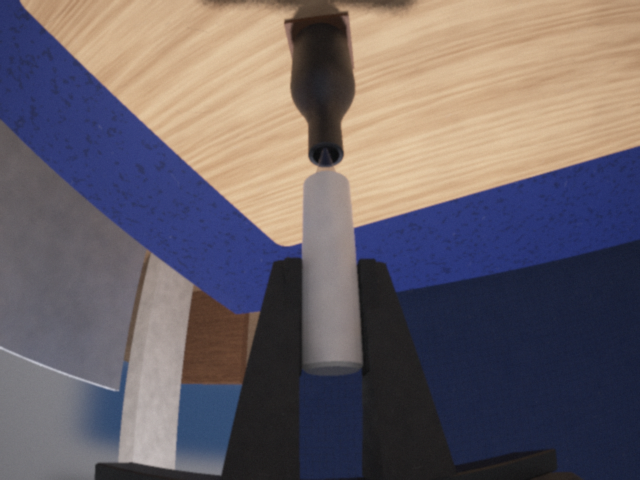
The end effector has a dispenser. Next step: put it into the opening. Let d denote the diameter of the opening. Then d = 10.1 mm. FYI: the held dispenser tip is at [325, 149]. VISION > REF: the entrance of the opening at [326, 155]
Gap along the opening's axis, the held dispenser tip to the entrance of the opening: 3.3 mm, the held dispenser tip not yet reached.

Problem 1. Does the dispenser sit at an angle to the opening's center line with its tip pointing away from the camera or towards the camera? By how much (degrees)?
1 deg towards
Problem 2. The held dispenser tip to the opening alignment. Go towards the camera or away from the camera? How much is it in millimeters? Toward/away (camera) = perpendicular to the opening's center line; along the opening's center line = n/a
6.2 mm away
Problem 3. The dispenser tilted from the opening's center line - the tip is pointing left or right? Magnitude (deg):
0 deg
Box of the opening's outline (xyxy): [312, 146, 339, 165]
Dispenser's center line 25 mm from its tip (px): [327, 206]
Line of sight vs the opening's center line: 44 deg
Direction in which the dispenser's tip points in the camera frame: [-0.01, -0.85, 0.53]
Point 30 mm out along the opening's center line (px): [328, 221]
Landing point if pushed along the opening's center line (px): [324, 143]
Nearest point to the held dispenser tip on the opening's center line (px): [326, 162]
